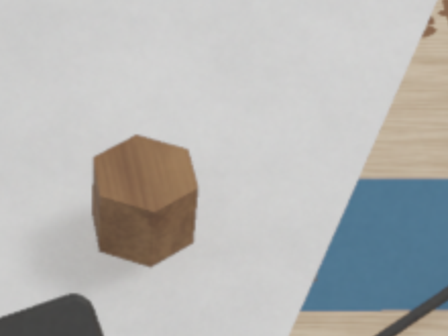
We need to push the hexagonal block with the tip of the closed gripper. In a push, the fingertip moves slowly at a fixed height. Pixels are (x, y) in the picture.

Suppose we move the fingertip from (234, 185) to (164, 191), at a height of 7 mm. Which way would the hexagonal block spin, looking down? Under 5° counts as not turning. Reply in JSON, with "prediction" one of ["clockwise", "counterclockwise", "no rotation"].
{"prediction": "counterclockwise"}

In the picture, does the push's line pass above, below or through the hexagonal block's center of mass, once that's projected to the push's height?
Above it

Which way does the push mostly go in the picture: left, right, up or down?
left
